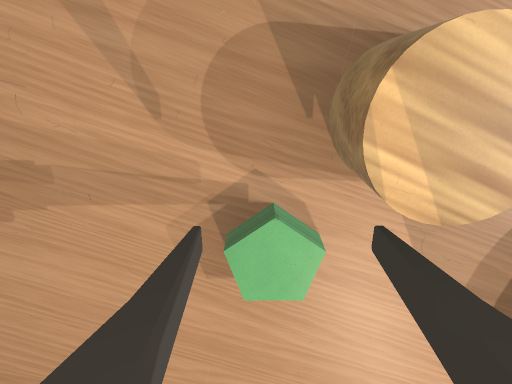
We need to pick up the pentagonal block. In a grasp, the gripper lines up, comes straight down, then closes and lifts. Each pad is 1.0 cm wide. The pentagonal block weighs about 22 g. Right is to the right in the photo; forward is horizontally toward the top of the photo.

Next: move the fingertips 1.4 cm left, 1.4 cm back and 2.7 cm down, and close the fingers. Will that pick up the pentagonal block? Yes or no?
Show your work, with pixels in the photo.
Open fingertips: (182, 236) and (316, 235)
Their height above the table: 1.3 cm
Way in: a finger hits the pentagonal block at (317, 245).
Answer: No

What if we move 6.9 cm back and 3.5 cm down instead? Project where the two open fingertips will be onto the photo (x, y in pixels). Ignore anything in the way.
(221, 315) and (332, 315)

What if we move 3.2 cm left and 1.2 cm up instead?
(97, 254) and (287, 254)
